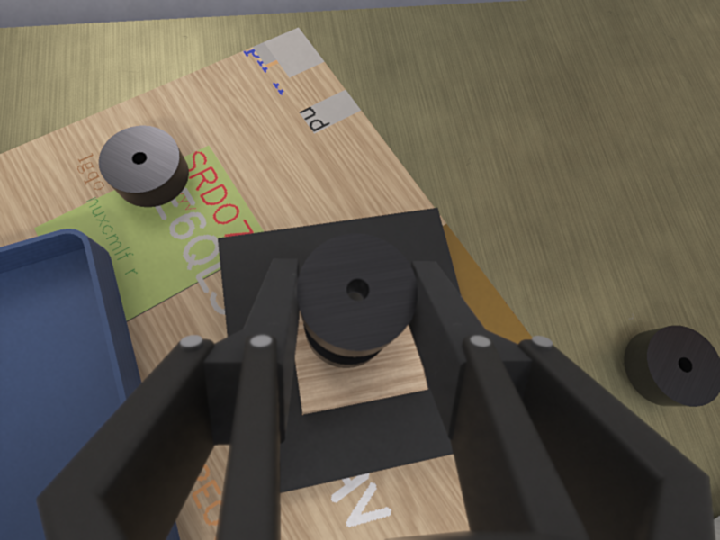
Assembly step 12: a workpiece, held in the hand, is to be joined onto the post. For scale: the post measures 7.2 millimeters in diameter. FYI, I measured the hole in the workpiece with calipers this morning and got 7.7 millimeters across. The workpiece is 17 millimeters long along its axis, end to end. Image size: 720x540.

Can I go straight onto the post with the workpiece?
Yes. It's lined up and straight, so slide it straight on.

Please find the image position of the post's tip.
(354, 301)

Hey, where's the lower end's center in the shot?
(354, 301)

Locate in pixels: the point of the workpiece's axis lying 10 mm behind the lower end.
(356, 295)

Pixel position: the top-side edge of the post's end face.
(354, 292)

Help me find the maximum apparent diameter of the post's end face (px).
19

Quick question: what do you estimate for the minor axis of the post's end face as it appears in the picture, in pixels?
19

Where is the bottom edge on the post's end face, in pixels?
(354, 311)

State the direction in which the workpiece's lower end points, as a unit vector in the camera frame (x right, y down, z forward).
[-0.09, 0.30, 0.95]

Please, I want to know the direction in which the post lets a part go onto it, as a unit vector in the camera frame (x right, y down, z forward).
[-0.09, 0.30, 0.95]

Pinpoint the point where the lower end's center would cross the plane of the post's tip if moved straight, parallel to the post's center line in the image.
(354, 301)

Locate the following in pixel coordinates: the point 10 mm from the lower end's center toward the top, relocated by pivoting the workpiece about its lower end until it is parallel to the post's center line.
(356, 295)
